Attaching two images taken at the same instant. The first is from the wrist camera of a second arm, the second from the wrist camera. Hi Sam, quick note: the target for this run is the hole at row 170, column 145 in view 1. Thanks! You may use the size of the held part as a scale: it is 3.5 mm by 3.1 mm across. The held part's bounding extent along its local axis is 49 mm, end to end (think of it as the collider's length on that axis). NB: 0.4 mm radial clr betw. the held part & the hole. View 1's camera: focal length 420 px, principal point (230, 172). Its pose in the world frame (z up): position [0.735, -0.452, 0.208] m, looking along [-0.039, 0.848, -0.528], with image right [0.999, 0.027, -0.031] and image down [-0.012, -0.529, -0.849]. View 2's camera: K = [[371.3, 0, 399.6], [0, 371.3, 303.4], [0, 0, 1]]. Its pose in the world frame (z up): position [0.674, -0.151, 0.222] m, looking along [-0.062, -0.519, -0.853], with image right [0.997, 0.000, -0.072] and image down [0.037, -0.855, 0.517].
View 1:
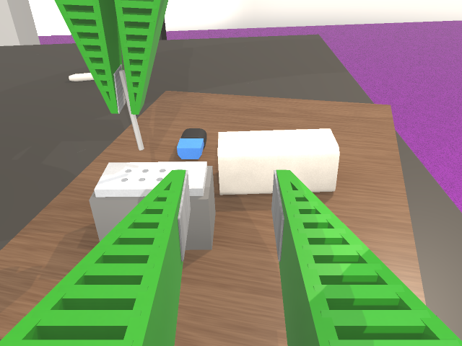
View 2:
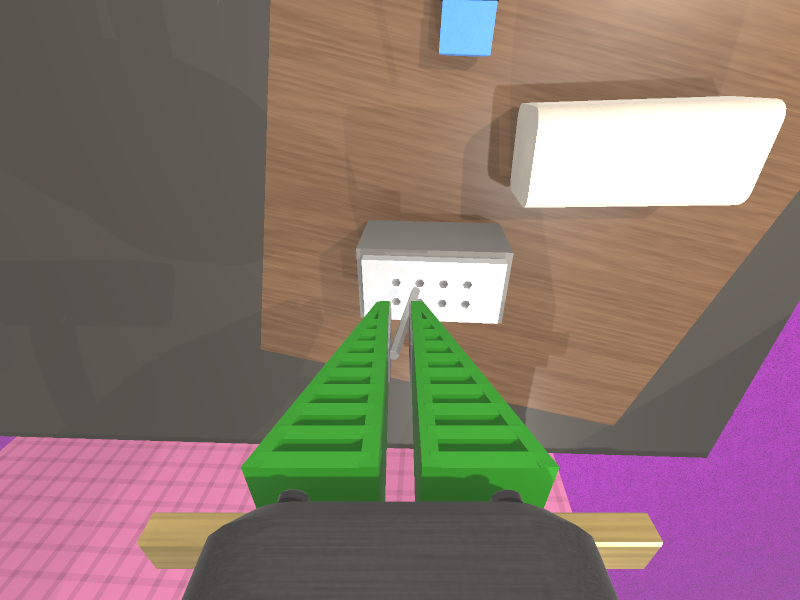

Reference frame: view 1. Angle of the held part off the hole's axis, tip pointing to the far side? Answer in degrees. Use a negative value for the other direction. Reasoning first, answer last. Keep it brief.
If it were straight, the held part would be seen about 62° from end-on
It's seen about 69° from end-on
Its rear end leans 69 - 62 = 7° to the far side, so its tip points to the near side
=> -7

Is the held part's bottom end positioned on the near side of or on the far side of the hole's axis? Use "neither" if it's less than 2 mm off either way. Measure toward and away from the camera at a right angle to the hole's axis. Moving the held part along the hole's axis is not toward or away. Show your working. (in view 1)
View 1: tip at (141, 149), hole at (145, 170)
View 2: tip at (416, 290), hole at (419, 283)
Let g be the gap along the axis, d the offset away from view 1's camera, and s the offset to the right in view 1
s ≈ -0.2 mm
In view 1 it looks 13.4 mm out along the axis: 0.86 g + 0.51 d = 13.4
In view 2 it looks 3.0 mm out along the axis: 0.47 g - 0.84 d - 0.26 s = 3.0
Solving: g = 13.3 mm, d = 3.9 mm
=> Far side

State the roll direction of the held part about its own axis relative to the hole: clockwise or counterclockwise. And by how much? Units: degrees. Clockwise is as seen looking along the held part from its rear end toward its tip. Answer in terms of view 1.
Can't tell exactly from this view: probably between 23° clockwise and 10° counterclockwise. I'd look again from closer, or from another side.
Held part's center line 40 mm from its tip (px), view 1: (125, 86)
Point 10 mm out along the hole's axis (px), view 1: (143, 157)
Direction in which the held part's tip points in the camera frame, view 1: [0.14, 0.88, 0.45]
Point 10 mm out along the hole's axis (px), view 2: (419, 294)
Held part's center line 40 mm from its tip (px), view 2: (398, 340)
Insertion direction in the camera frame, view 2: [0.07, -0.52, 0.85]
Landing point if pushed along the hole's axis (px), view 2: (417, 276)
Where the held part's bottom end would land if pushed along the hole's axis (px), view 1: (144, 167)
